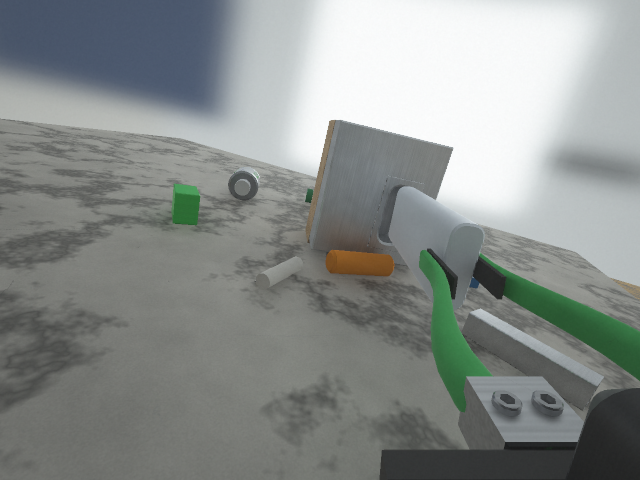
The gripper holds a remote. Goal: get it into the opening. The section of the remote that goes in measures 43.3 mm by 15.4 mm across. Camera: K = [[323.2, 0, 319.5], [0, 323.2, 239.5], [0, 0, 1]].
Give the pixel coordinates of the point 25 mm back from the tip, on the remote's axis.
(411, 223)
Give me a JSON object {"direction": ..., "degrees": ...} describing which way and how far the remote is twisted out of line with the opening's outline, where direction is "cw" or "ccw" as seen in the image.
{"direction": "ccw", "degrees": 4}
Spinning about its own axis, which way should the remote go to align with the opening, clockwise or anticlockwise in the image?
It should go clockwise.
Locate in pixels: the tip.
(402, 214)
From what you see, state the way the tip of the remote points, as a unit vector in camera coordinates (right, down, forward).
[0.00, -0.31, 0.95]
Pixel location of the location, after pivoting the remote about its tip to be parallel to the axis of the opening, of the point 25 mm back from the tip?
(414, 223)
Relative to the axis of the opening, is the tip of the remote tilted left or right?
Right
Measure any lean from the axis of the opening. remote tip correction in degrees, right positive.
-5
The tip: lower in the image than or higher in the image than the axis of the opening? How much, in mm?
4.4 mm higher
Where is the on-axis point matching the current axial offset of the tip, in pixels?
(400, 220)
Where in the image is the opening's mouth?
(395, 216)
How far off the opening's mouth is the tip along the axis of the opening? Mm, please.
11.7 mm
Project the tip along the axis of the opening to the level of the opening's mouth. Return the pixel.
(397, 210)
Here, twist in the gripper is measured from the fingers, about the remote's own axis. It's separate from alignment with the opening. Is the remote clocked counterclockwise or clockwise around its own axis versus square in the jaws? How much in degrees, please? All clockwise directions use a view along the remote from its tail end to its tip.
8° clockwise
